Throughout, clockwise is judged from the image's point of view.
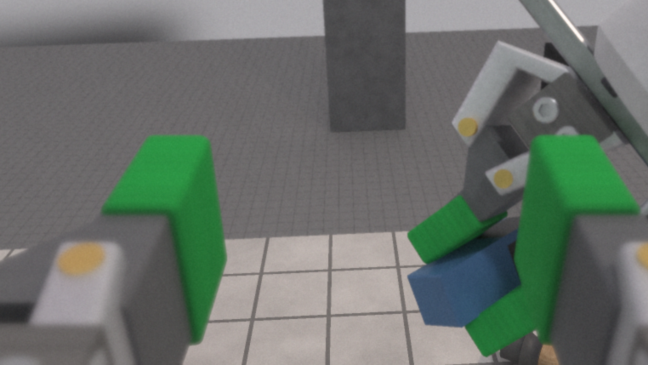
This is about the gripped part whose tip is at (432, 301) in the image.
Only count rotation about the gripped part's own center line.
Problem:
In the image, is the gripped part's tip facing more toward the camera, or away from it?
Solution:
toward
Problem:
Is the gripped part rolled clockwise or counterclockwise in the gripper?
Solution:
clockwise
